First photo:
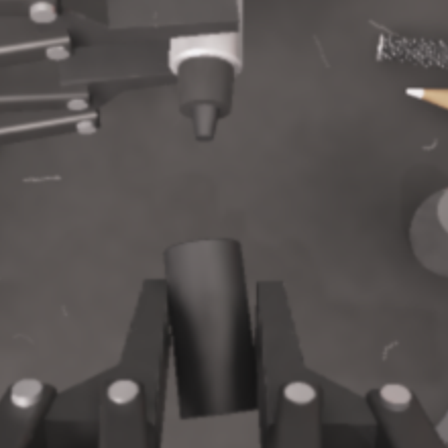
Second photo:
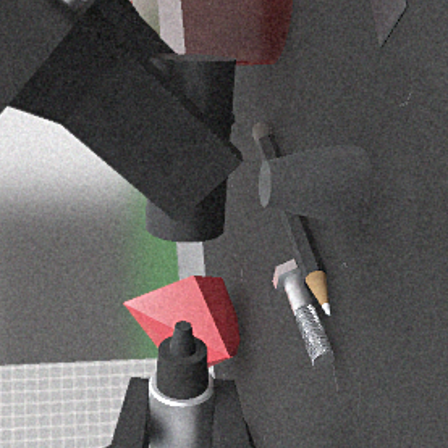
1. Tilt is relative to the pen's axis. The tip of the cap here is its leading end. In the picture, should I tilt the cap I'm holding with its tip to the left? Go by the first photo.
No
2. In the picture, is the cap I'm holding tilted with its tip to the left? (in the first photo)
Yes
